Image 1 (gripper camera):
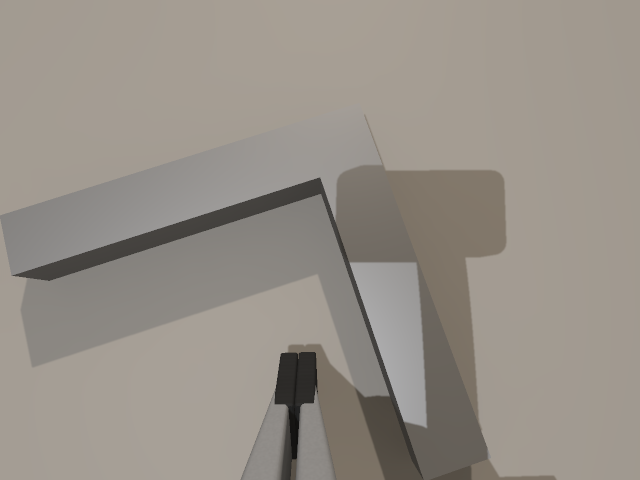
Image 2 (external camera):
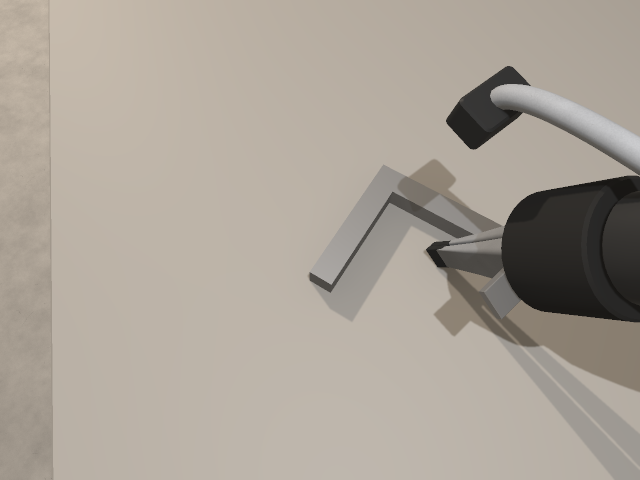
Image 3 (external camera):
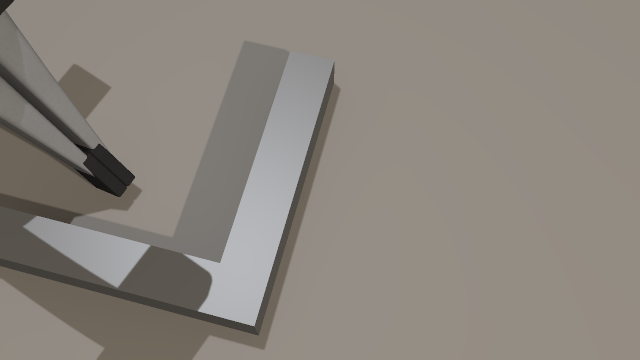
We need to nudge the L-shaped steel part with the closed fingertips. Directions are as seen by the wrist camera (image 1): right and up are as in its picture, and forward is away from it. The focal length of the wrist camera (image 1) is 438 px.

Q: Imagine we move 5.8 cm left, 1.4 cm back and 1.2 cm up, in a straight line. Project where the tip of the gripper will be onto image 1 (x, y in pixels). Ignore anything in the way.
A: (105, 352)

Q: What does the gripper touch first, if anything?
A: Nothing

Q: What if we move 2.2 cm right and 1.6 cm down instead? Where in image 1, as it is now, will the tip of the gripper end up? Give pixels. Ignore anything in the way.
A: (365, 424)

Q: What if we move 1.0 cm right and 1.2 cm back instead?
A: (329, 389)
